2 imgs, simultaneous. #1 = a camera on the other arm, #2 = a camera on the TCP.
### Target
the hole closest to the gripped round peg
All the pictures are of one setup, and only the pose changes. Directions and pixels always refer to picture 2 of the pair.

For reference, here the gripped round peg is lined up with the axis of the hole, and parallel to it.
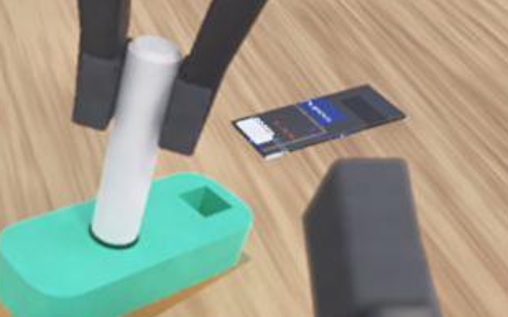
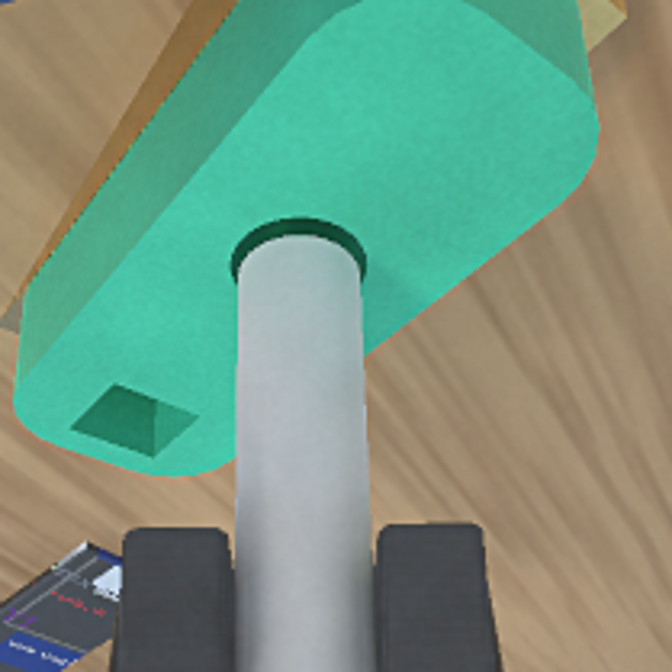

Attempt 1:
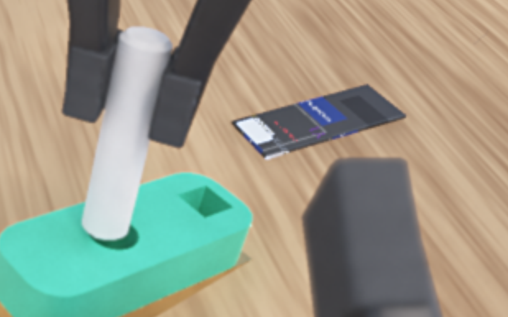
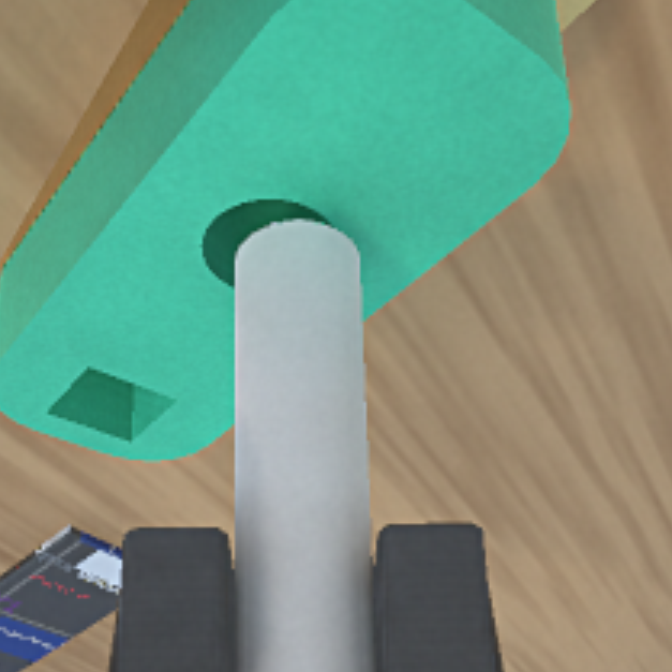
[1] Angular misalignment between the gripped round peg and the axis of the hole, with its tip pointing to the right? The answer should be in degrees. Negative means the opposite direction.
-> -0.2

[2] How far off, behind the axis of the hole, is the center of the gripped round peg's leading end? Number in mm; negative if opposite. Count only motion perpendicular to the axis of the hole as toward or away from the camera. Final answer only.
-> -1.0
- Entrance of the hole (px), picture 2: x=271, y=250
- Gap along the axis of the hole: 1.1 mm

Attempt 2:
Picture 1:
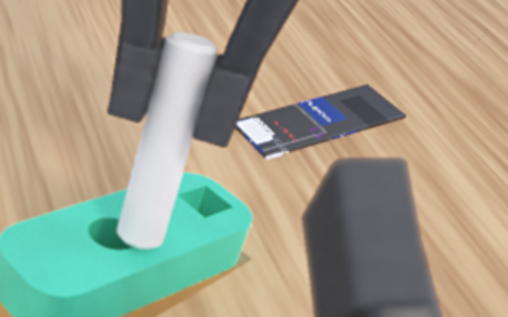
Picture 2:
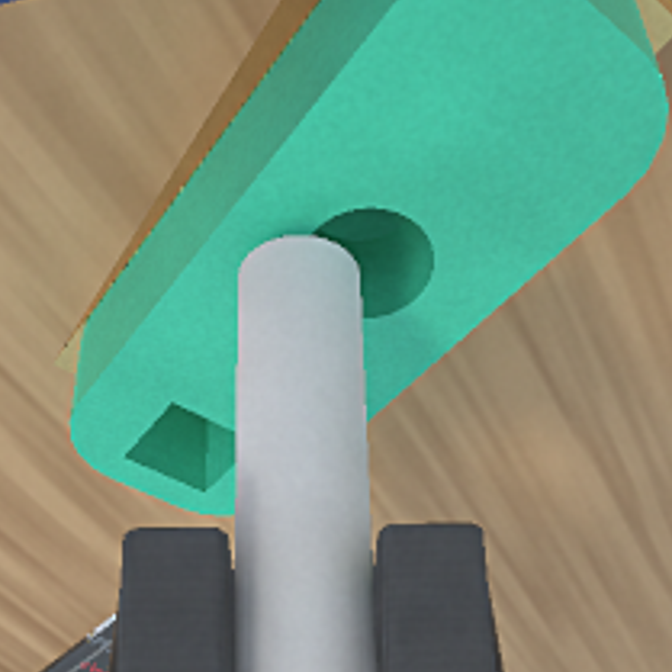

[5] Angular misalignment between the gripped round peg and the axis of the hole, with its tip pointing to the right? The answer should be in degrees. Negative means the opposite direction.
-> 0.6

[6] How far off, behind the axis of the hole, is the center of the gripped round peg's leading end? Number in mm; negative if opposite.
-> -1.3
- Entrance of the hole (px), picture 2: x=366, y=266
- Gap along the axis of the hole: 1.3 mm

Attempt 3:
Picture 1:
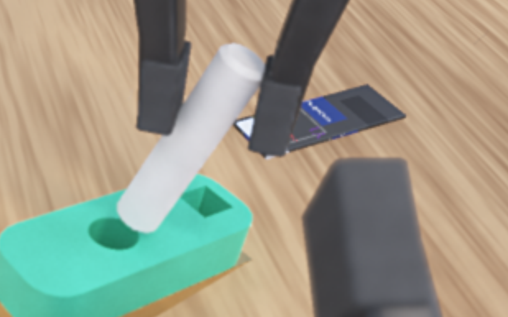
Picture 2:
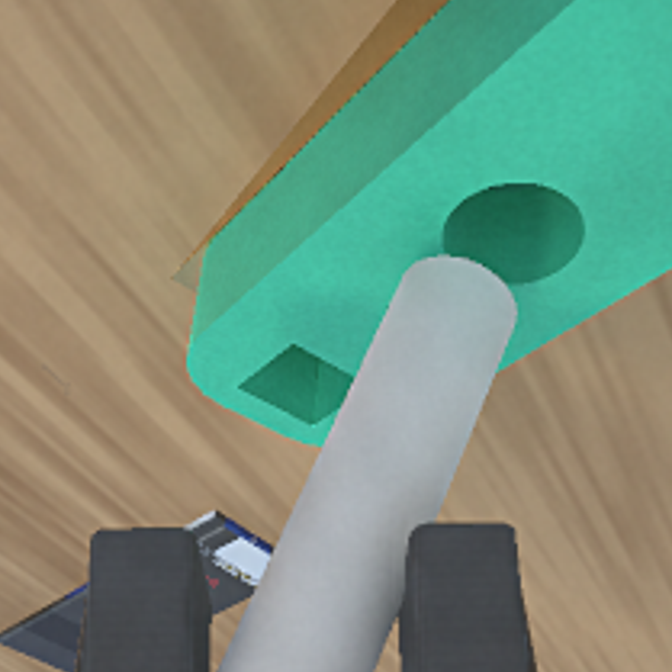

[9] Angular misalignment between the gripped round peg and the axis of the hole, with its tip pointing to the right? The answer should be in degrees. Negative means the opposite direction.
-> 16.4

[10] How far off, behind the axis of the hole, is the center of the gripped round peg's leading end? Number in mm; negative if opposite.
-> 3.8
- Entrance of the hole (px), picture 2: x=512, y=237
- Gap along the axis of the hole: 4.4 mm

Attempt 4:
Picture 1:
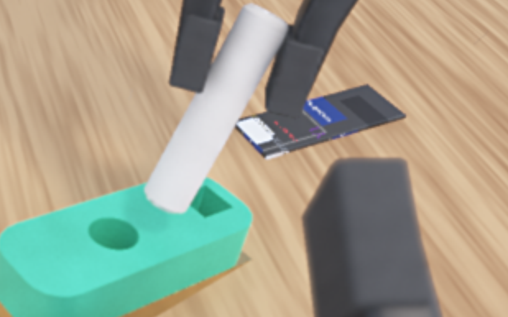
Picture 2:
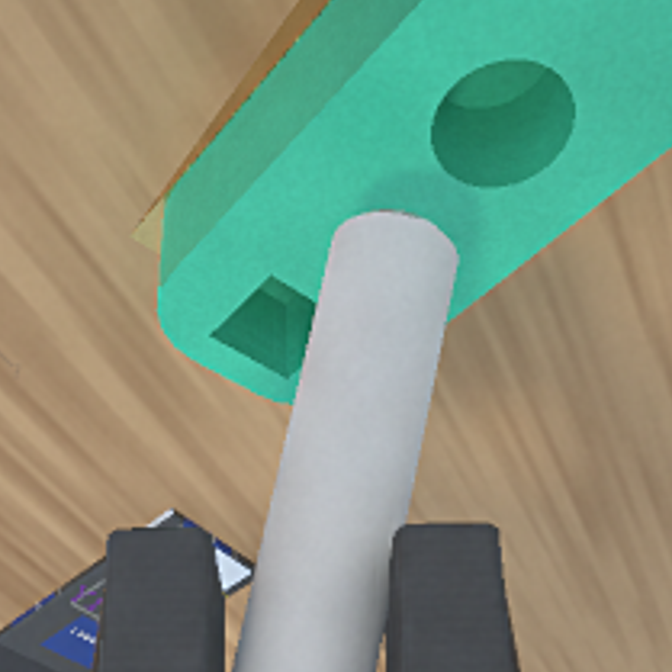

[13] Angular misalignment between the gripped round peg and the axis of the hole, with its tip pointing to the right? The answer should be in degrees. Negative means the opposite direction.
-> 16.3

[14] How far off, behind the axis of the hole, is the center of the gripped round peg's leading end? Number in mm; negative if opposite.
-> 2.7
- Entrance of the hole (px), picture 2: x=502, y=127
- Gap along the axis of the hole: 11.0 mm
